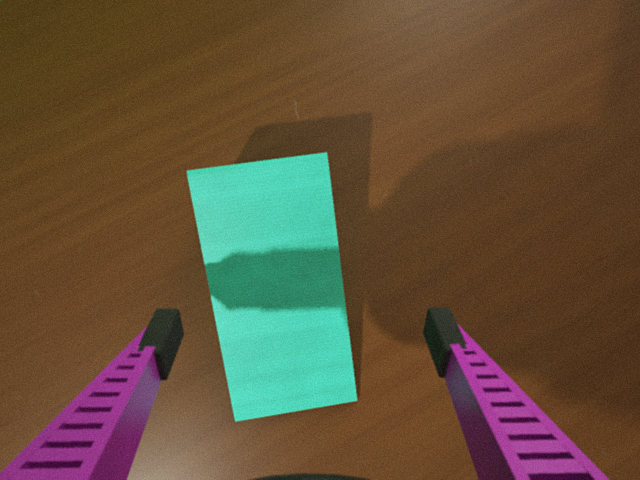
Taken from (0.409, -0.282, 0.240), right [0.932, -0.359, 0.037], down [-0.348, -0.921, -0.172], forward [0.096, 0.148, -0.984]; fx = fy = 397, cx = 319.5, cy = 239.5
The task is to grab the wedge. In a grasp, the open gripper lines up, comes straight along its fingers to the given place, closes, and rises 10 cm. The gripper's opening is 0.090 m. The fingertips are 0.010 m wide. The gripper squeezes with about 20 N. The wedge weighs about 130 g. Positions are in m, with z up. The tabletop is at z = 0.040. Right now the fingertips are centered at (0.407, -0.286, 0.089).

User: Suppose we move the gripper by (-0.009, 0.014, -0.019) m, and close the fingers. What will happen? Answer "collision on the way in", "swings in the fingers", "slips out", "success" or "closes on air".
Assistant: closes on air

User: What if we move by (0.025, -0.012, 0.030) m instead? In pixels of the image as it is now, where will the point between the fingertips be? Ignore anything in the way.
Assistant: (398, 332)

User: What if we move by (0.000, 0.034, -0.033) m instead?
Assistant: (279, 249)
